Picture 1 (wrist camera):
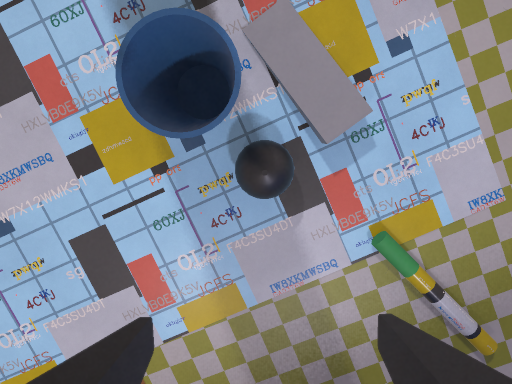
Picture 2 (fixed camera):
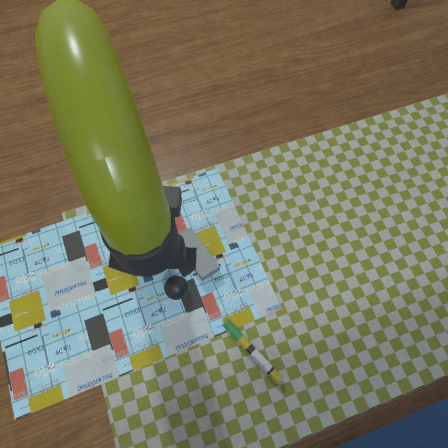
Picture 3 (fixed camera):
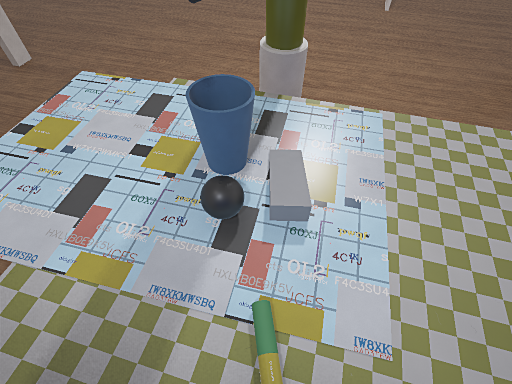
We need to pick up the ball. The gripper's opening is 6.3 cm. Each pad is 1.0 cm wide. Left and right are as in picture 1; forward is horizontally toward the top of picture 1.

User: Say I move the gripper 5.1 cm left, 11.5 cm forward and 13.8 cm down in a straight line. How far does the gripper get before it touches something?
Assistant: About 16.3 cm
